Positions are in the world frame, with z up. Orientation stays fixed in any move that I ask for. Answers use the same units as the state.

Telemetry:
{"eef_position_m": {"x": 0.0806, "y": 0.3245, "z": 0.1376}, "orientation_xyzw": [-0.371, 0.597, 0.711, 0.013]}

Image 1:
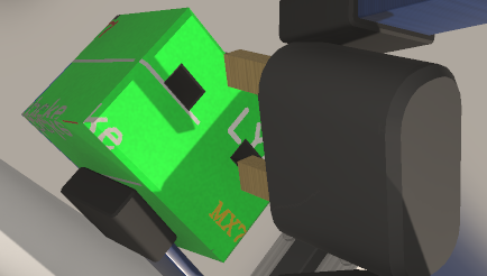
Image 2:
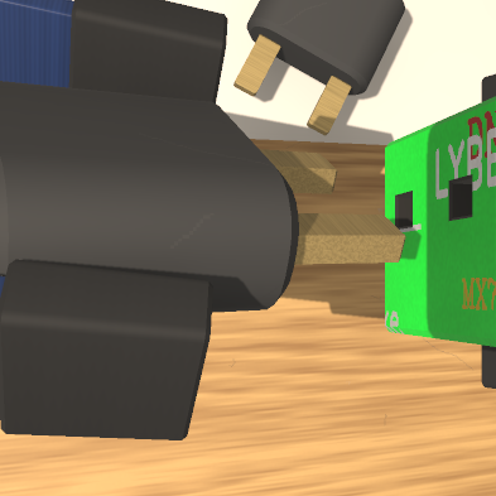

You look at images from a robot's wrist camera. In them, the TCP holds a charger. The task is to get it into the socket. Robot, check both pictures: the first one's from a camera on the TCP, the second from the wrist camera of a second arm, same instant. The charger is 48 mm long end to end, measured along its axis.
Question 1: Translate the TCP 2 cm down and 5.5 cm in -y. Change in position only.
{"x": 0.0000, "y": -0.0550, "z": -0.0200}
